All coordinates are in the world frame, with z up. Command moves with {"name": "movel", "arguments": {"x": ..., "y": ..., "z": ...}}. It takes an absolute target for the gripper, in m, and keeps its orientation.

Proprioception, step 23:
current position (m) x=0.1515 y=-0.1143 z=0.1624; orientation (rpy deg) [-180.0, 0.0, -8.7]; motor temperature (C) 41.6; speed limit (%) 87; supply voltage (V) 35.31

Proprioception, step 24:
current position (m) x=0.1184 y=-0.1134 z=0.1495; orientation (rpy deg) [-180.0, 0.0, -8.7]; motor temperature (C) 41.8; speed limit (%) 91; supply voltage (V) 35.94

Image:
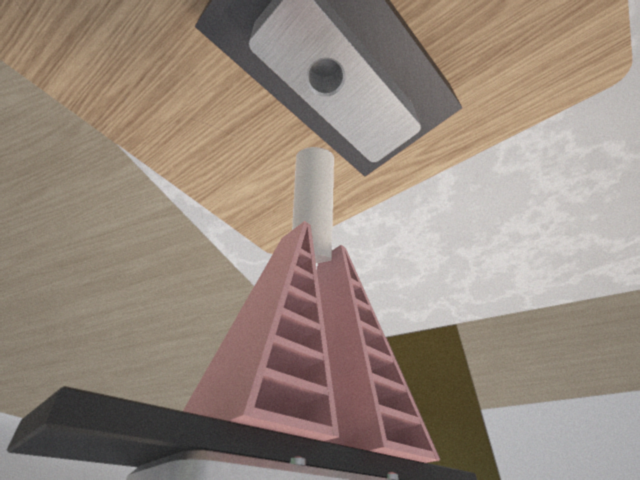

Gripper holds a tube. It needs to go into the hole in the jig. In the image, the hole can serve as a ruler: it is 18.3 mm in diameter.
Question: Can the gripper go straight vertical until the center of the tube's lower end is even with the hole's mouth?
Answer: {"name": "movel", "arguments": {"x": 0.1184, "y": -0.1134, "z": 0.0913}}
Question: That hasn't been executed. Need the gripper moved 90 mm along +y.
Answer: {"name": "movel", "arguments": {"x": 0.1184, "y": -0.0234, "z": 0.1495}}
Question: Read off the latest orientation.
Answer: [-180.0, 0.0, -8.7]
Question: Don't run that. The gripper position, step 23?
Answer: x=0.1515 y=-0.1143 z=0.1624
